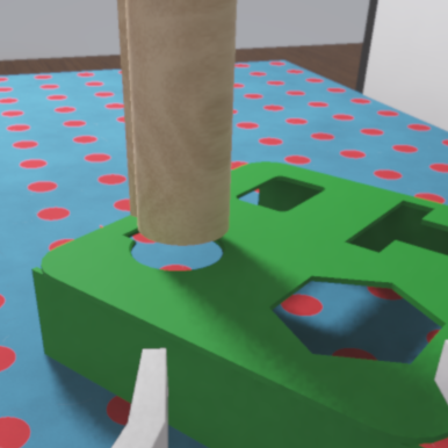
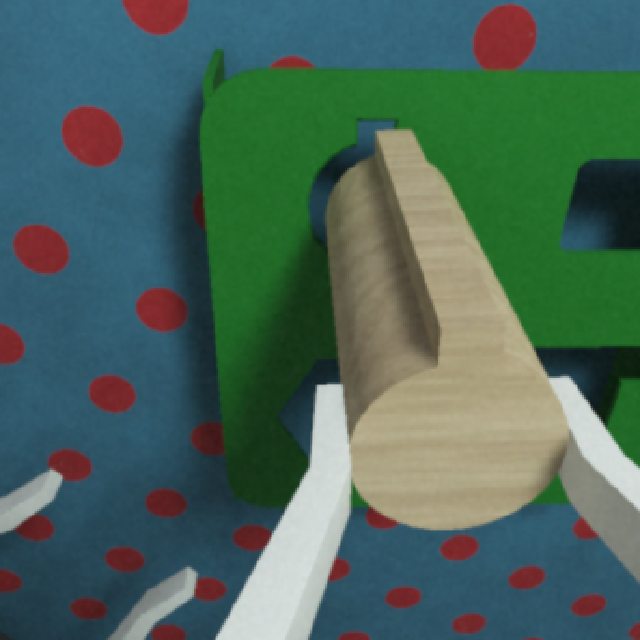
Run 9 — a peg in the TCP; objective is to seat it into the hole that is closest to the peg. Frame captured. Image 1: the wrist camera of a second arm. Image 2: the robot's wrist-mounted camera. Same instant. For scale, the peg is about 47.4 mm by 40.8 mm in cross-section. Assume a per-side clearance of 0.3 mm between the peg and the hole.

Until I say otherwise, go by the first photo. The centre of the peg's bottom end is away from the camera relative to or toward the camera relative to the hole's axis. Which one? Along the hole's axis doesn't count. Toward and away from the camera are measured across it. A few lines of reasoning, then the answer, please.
The first photo: tip at (183, 225), hole at (177, 247)
The second photo: tip at (389, 217), hole at (371, 207)
Let g be the gap along the axis, d the offset away from the first photo's camera, and s the offset to the right in the first photo
s ≈ 2.9 mm
In the first photo it looks 9.7 mm out along the axis: 0.9 g + 0.44 d = 9.7
In the second photo it looks 4.8 mm across the axis (right is positive): 0.93 d + 0.38 s = 4.8
Solving: g = 8.8 mm, d = 4.0 mm
So: away
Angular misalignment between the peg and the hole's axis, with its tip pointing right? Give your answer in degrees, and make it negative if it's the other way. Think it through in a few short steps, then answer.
Tip at (183, 225)
50 mm back along its center line: (182, 109)
If it were straight, that would be at (184, 109)
The difference has a component of 2.2 px left
At about 2.49 px/mm, that's 2.2 / 2.49 = 0.9 mm
Its back end leans asin(0.9 / 50) = 1° that way, so its tip points right
So: 1
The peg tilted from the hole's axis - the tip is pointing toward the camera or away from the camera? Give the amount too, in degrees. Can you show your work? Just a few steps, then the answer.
If it were straight, the peg would be seen about 66° from end-on
It's seen about 66° from end-on
Its back end leans 66 - 66 = 0°
So: 0°
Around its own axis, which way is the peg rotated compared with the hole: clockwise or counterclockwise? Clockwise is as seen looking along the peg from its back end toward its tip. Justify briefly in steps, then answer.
Across its tip, its midline runs from (143, 213) to (227, 239)
Matched to the hole, that would run from (144, 212) to (226, 240)
So it's rolled about 2° counterclockwise
So: counterclockwise
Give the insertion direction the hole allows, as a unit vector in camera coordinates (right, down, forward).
[-0.01, 0.82, 0.58]
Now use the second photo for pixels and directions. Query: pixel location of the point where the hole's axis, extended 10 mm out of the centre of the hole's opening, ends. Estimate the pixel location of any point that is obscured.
(374, 220)
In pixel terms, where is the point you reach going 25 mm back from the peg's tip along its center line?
(399, 251)
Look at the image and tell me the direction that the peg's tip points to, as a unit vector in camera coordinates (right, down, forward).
[-0.02, -0.59, 0.81]
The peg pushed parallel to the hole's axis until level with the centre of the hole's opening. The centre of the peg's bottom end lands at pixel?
(386, 206)
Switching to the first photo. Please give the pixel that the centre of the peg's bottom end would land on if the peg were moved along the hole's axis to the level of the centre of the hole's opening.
(183, 243)
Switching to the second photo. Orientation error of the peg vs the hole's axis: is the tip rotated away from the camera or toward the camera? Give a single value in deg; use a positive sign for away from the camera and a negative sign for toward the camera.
1
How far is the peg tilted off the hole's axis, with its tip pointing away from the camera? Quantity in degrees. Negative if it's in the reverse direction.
1
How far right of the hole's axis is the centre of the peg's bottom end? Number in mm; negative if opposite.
4.8
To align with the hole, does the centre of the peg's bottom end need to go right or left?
left
